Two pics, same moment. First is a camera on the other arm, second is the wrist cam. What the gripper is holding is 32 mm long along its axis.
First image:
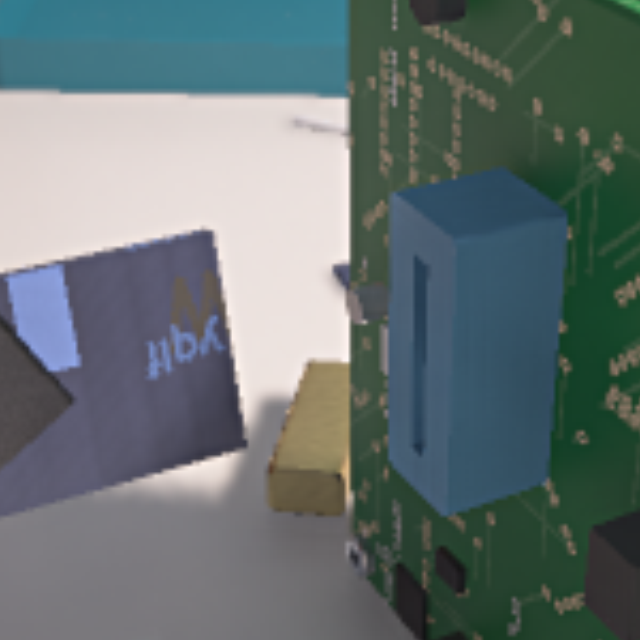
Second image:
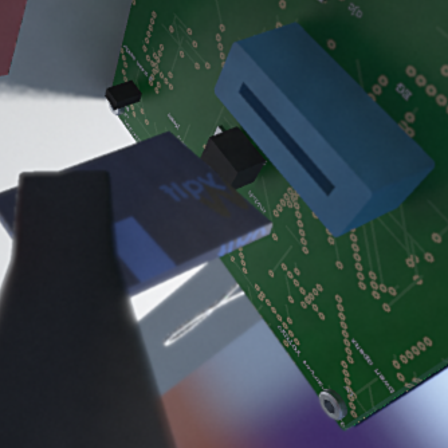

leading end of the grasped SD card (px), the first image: x=228, y=340
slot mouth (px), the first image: x=419, y=359
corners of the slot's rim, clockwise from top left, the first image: x=414, y=254, x=428, y=265, x=423, y=458, x=410, y=445
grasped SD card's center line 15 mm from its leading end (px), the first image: x=92, y=374
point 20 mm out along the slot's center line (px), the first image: x=254, y=407
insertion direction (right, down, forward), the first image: [0.86, -0.27, 0.43]
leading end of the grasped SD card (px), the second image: x=216, y=178
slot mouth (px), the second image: x=283, y=136
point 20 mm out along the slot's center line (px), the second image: x=188, y=175
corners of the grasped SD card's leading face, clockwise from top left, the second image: x=170, y=130, x=273, y=222, x=270, y=233, x=169, y=140
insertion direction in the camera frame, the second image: [0.88, -0.32, 0.35]
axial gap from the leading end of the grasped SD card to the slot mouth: 20 mm
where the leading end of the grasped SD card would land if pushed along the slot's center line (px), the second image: x=316, y=136
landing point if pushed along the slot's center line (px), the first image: x=393, y=296
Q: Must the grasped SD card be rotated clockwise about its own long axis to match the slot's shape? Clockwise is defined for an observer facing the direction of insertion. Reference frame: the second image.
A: yes
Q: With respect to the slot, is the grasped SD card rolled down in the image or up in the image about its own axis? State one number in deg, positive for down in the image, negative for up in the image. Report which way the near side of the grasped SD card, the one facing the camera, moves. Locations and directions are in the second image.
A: -15
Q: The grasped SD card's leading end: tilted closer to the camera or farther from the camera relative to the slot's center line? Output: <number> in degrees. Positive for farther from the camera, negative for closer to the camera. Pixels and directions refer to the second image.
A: 1
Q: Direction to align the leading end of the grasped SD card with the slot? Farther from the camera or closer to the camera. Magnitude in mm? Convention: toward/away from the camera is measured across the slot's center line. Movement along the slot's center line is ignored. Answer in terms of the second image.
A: farther, 8 mm
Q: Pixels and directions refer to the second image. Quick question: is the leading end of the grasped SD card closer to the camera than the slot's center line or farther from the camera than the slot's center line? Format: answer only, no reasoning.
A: closer
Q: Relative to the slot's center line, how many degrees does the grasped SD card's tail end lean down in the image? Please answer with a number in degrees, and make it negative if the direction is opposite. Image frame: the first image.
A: -1
